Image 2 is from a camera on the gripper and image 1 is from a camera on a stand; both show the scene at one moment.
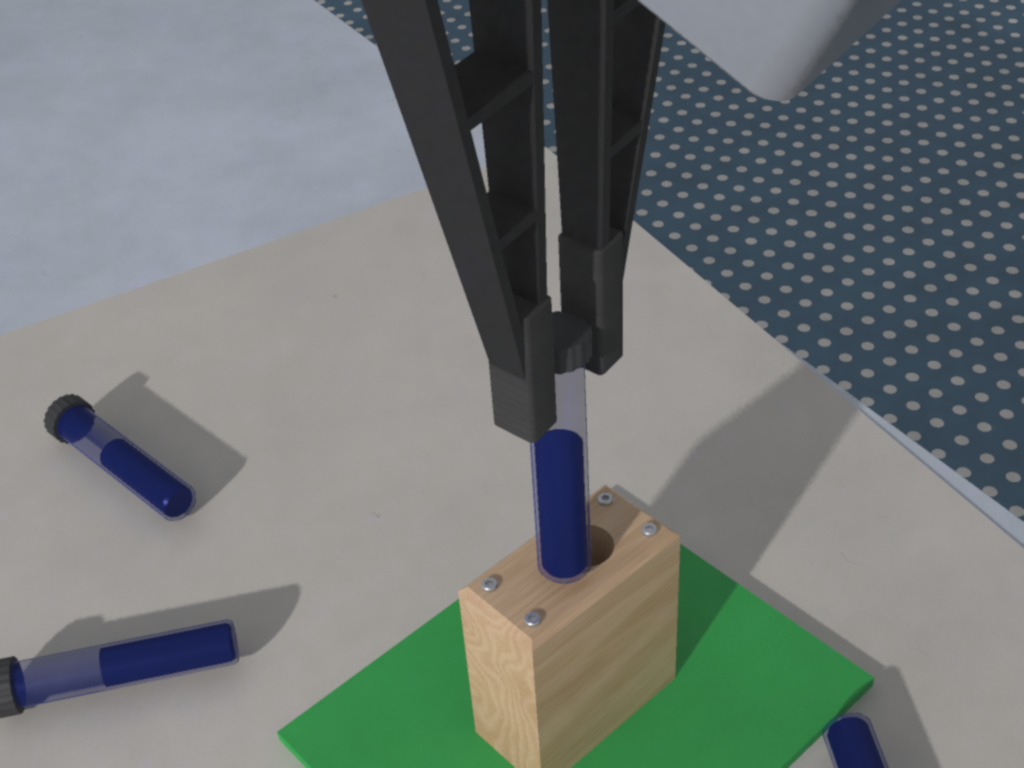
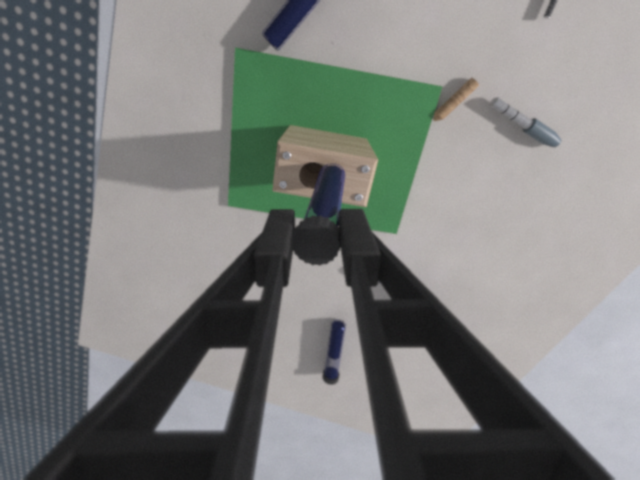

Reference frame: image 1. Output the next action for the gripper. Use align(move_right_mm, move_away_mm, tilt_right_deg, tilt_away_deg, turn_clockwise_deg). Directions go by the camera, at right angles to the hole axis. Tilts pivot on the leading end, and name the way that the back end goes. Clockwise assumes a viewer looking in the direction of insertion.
align(5.3, 8.9, 0, -7, 0)
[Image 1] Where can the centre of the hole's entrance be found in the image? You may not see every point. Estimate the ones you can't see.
(585, 545)
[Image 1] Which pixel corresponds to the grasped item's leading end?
(564, 566)
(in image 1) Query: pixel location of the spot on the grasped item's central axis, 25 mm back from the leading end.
(560, 486)
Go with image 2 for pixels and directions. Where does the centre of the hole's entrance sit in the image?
(312, 175)
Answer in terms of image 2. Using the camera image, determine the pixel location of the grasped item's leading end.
(332, 174)
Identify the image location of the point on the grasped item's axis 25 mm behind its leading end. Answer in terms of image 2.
(327, 194)
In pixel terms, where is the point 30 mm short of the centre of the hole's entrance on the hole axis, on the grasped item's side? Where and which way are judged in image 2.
(309, 195)
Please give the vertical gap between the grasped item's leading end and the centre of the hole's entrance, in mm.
2
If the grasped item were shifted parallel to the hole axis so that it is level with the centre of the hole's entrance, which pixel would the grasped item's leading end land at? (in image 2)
(332, 173)
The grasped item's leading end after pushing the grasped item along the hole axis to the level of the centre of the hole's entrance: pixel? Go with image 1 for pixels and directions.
(565, 573)
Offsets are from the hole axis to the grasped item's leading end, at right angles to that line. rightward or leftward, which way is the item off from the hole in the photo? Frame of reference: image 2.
rightward
